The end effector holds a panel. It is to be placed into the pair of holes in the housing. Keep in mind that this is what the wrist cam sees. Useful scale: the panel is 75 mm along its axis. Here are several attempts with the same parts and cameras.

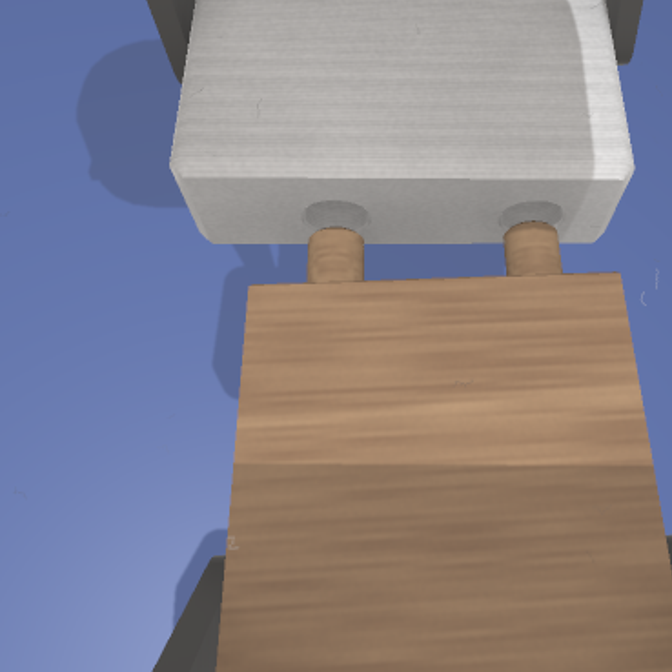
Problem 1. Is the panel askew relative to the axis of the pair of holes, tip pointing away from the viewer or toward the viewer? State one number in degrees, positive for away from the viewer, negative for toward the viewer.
1
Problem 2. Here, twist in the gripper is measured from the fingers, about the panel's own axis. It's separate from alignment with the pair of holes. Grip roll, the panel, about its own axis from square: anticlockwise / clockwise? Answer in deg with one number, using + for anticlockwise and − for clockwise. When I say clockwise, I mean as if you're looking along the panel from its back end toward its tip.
0
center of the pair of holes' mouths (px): (435, 218)
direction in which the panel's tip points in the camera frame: [-0.06, -0.87, 0.48]

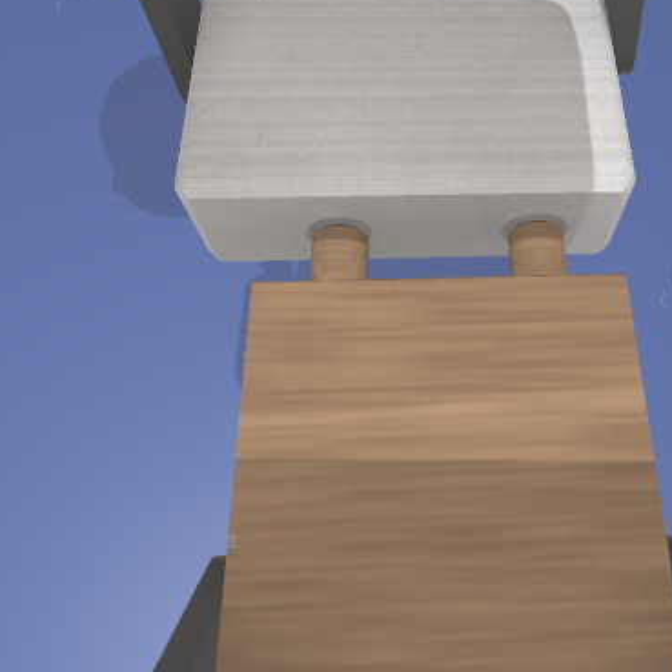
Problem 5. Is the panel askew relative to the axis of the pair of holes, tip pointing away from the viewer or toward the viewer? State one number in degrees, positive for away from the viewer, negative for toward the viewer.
0
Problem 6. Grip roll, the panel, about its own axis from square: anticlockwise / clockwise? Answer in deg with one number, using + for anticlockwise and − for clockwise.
0
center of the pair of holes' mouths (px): (438, 232)
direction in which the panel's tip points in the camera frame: [-0.05, -0.88, 0.47]

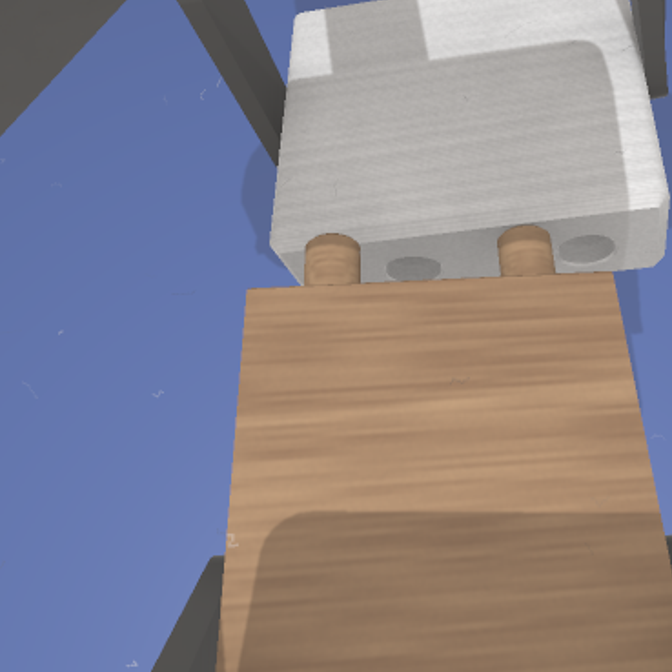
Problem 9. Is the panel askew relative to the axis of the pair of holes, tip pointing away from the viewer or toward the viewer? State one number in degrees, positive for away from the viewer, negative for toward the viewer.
0
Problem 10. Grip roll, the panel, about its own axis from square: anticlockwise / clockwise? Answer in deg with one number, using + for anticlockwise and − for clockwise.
0
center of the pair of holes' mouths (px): (499, 261)
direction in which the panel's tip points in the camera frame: [-0.08, -0.85, 0.52]

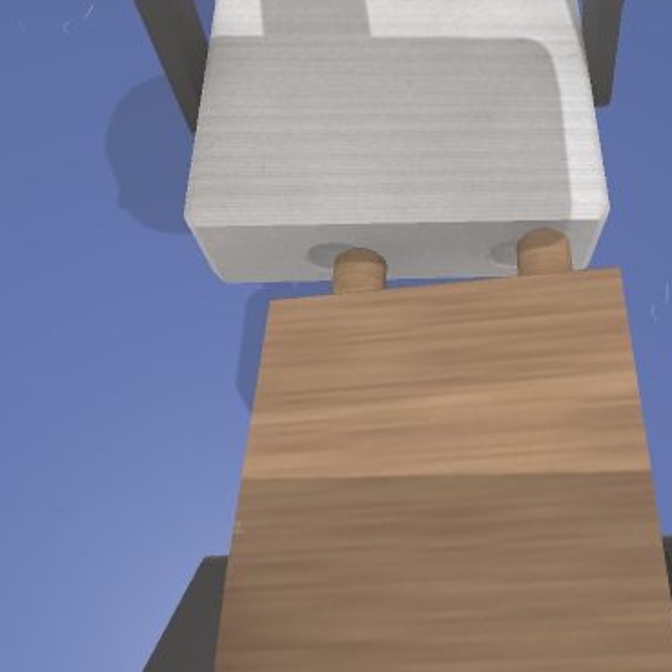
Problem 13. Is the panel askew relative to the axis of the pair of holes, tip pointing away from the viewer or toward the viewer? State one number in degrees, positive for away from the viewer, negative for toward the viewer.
8
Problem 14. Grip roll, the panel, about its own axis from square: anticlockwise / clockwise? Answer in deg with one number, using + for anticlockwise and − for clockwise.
11
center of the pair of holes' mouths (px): (428, 256)
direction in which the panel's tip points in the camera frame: [-0.01, -0.81, 0.59]

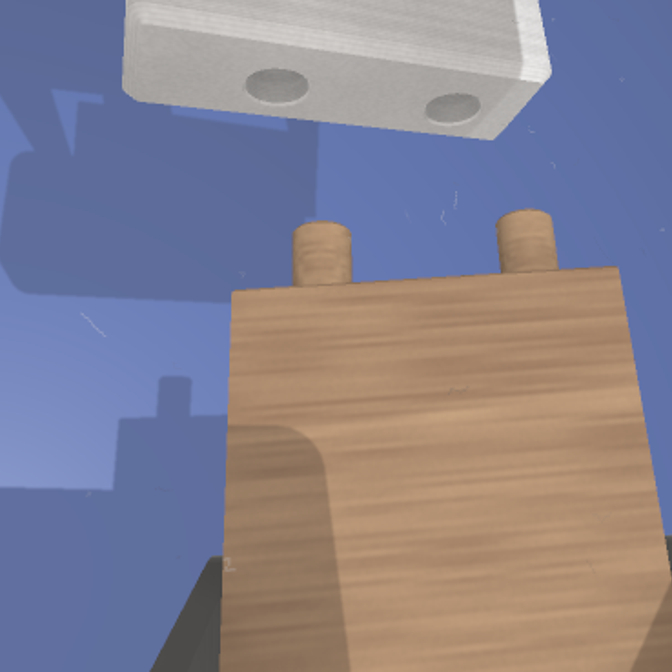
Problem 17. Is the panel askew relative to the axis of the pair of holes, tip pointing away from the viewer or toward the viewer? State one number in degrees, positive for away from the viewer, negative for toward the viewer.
1
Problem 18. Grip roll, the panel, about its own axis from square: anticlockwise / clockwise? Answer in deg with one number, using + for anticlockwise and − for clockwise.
0
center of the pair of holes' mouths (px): (369, 99)
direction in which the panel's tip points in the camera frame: [-0.09, -0.92, 0.38]

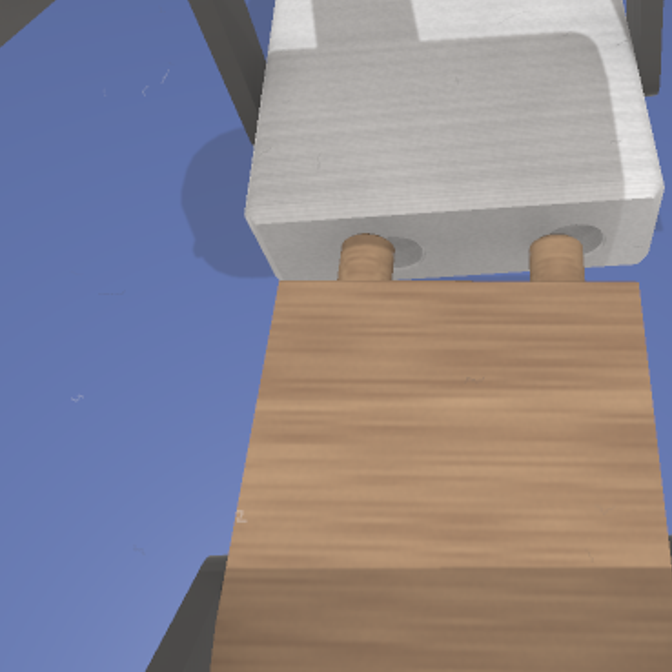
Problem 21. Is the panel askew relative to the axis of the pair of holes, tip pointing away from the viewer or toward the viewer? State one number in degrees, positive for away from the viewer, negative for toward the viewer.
1
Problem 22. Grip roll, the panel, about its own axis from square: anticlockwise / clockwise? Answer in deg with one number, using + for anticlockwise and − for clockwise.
4
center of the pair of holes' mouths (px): (483, 248)
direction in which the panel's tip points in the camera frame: [0.02, -0.83, 0.56]

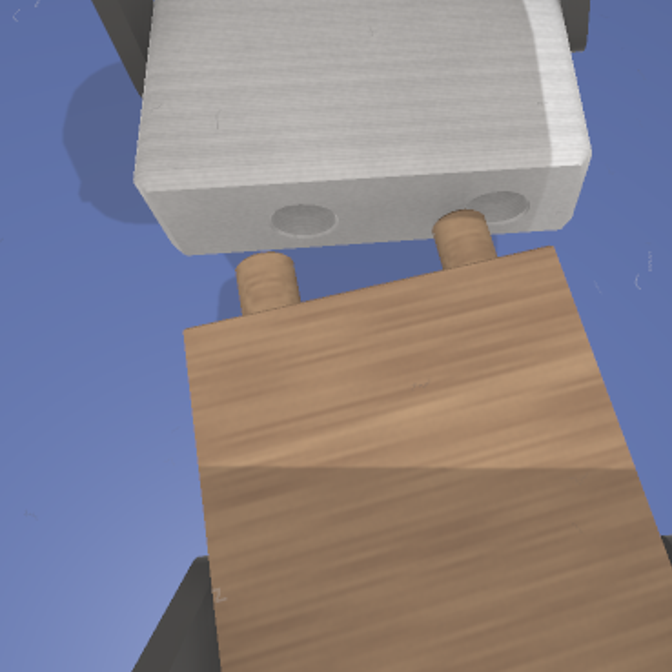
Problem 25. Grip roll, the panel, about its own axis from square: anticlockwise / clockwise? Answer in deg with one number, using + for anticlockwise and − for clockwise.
0
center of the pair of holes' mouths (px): (401, 215)
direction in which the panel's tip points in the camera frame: [-0.27, -0.85, 0.45]

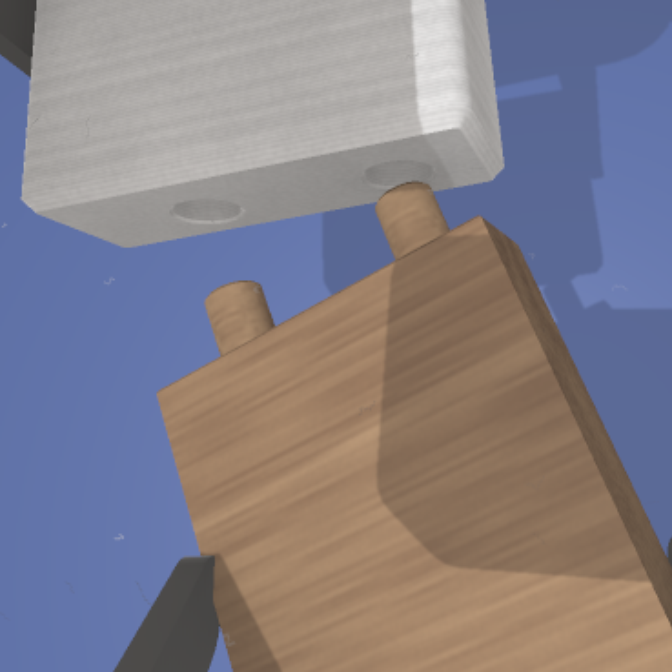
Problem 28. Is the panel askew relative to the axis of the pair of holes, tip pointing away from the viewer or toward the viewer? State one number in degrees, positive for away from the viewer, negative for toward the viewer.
7
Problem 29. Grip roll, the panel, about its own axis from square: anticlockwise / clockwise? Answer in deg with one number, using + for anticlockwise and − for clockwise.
24
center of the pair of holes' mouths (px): (300, 194)
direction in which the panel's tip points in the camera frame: [-0.39, -0.86, 0.33]
